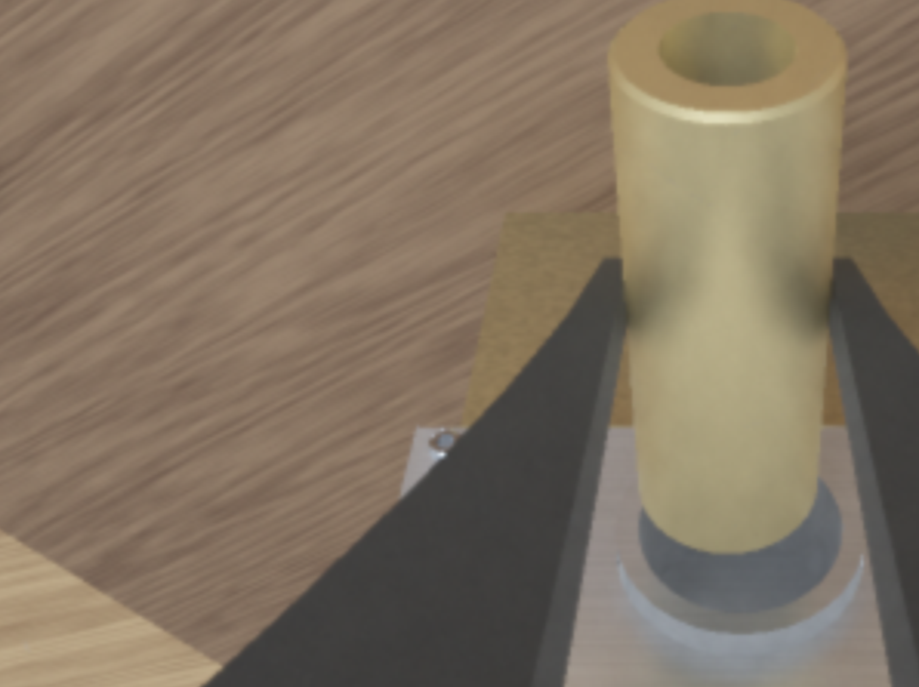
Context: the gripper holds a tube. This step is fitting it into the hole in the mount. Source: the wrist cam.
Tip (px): [727, 478]
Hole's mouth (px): [740, 525]
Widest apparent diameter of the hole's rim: 204 px
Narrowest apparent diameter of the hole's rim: 165 px
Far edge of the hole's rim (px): [740, 446]
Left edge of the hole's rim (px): [638, 524]
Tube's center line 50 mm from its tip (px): [727, 150]
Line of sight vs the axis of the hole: 37°
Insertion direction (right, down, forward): [0.00, 0.76, 0.65]
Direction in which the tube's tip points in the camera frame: [0.00, 0.76, 0.65]
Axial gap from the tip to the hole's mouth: 11 mm
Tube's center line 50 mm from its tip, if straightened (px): [727, 146]
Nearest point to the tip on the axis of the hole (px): [741, 471]
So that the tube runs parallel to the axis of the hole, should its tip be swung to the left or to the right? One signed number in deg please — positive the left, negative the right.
0
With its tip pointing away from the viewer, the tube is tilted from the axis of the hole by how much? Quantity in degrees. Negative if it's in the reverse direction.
1
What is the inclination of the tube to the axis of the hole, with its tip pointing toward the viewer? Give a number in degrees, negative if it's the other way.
-1
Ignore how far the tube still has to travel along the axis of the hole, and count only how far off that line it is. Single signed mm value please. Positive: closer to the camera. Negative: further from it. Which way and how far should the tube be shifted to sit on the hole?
-1
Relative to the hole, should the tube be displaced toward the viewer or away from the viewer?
Away from the viewer
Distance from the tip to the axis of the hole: 2 mm
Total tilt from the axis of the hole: 1°
